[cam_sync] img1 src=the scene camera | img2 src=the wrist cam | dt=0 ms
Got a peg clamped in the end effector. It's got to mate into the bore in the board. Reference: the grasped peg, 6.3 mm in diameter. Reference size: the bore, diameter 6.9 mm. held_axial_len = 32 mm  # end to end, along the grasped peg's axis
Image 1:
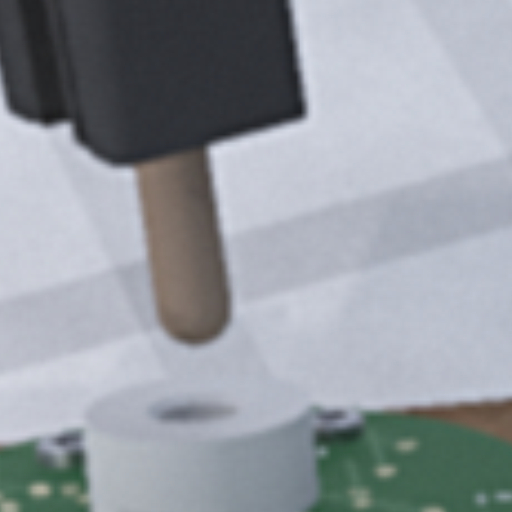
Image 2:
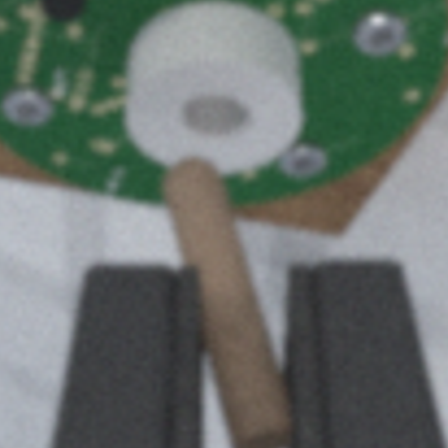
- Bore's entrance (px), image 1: (197, 407)
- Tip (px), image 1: (200, 345)
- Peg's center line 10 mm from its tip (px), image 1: (181, 224)
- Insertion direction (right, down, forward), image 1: [0.08, 0.96, 0.27]
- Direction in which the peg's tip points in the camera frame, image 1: [0.15, 0.99, 0.05]
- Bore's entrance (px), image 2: (214, 120)
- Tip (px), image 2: (186, 163)
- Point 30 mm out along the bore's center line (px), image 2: (215, 370)
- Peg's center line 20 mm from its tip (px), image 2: (233, 327)
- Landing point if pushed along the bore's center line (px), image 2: (187, 119)
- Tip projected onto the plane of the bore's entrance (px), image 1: (205, 416)
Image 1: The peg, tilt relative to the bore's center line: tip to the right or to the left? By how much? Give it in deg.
Right, 4°
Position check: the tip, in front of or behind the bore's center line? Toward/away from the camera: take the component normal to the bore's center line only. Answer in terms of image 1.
In front
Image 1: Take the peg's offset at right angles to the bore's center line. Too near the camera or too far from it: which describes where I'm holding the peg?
Too near the camera.
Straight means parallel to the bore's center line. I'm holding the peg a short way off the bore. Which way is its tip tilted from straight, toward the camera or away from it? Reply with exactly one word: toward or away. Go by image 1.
toward
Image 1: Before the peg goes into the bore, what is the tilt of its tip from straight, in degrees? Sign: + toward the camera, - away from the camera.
+13°
